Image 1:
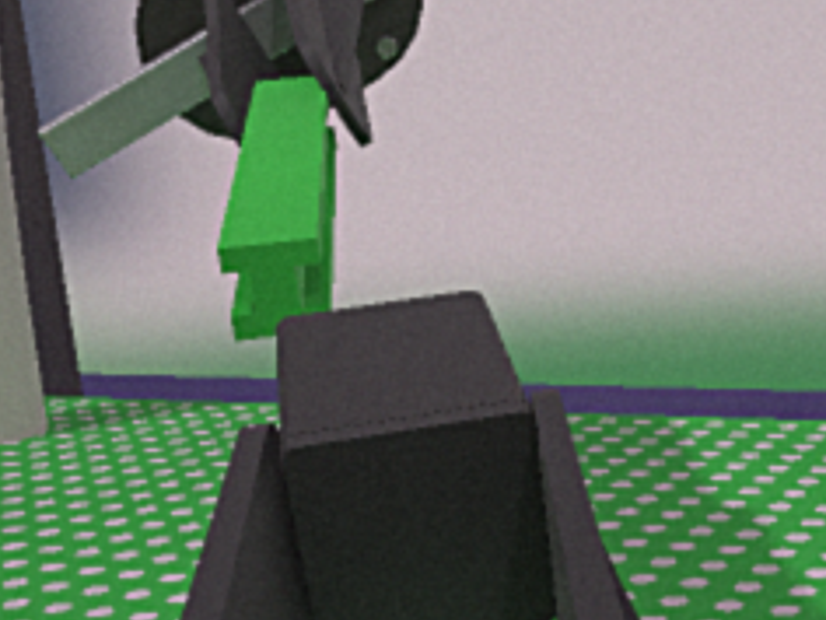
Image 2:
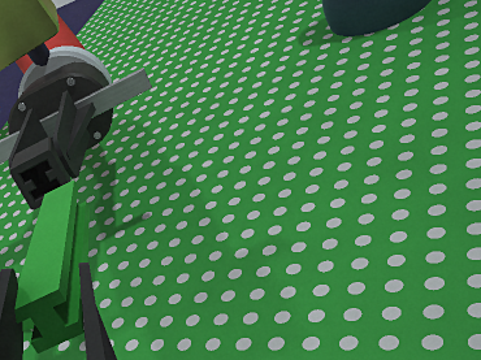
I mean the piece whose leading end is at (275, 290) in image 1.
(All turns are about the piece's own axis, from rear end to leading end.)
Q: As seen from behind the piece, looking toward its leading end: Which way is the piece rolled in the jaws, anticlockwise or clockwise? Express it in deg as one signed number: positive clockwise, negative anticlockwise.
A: -24

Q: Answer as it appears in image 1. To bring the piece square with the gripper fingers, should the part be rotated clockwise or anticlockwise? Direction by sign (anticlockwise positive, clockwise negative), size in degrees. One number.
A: 24

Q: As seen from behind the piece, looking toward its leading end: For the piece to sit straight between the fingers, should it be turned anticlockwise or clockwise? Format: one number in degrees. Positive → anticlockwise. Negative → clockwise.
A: -24
